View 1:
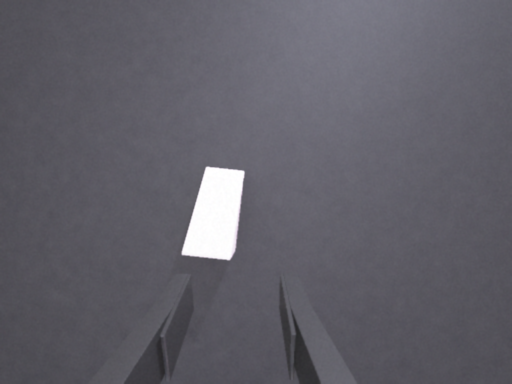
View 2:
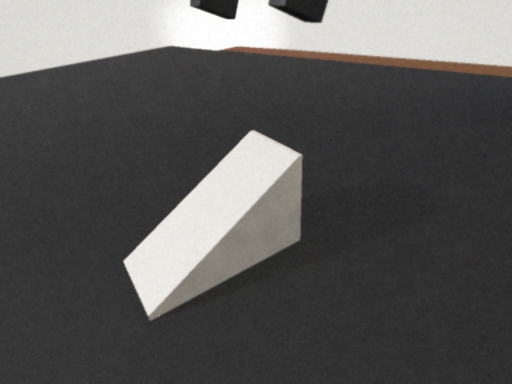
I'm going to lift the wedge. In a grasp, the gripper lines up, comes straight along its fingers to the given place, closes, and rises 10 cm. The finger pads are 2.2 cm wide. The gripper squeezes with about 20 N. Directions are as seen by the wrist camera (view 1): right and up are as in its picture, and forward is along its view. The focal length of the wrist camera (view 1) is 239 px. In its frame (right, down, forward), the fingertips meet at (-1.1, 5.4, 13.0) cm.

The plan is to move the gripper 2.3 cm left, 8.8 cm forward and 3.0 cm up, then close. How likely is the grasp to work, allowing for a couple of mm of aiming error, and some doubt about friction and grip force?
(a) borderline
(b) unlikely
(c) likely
a

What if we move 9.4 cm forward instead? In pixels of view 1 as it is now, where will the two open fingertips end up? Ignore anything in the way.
(219, 249) and (269, 249)

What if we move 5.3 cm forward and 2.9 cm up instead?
(211, 224) and (272, 224)

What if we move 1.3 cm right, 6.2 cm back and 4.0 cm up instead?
(181, 242) and (347, 240)

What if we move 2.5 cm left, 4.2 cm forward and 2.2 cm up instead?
(173, 237) and (238, 236)
